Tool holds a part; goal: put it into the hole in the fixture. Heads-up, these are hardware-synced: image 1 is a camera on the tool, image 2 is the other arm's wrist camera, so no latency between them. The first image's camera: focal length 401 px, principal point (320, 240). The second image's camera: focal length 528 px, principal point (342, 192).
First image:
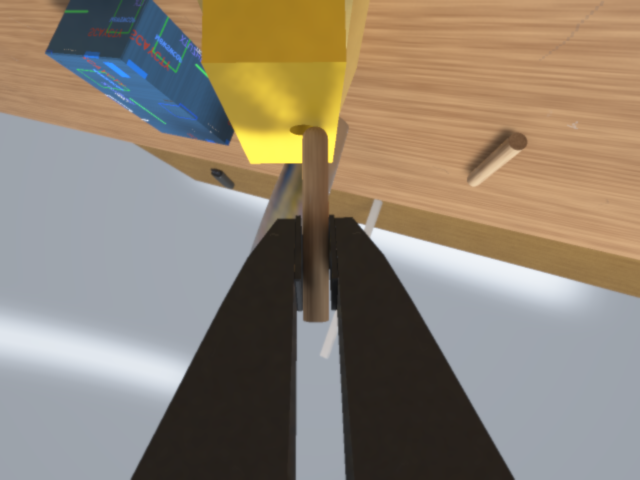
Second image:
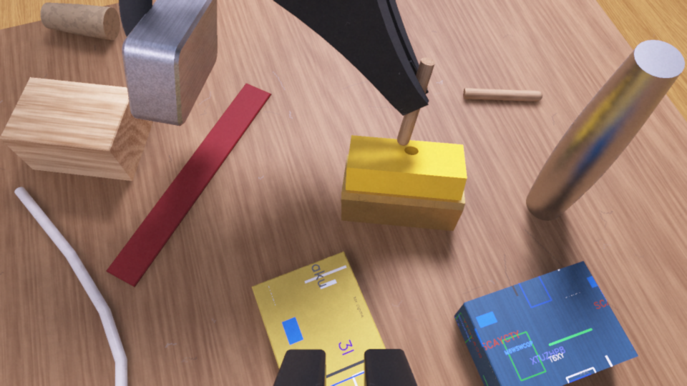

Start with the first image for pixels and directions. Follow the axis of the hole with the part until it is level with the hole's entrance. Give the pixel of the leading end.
(315, 122)

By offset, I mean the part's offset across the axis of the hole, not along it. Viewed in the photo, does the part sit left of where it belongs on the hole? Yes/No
No

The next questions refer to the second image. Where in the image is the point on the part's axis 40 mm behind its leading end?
(422, 77)

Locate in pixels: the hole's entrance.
(411, 150)

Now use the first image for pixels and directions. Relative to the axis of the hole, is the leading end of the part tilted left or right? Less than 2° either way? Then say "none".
none

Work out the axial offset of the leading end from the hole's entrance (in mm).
1 mm

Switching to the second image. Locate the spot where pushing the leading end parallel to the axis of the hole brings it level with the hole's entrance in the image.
(401, 146)

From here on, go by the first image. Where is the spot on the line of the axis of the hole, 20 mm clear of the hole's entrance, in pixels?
(304, 204)

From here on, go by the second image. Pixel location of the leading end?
(401, 144)

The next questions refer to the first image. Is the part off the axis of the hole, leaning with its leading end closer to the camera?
yes

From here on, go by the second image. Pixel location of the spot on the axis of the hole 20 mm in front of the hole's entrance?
(416, 118)

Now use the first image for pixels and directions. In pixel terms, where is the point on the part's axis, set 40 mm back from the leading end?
(315, 286)

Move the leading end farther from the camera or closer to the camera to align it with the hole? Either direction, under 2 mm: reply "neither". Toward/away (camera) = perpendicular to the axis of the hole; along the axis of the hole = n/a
farther

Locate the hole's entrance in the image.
(303, 130)

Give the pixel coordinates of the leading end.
(315, 127)
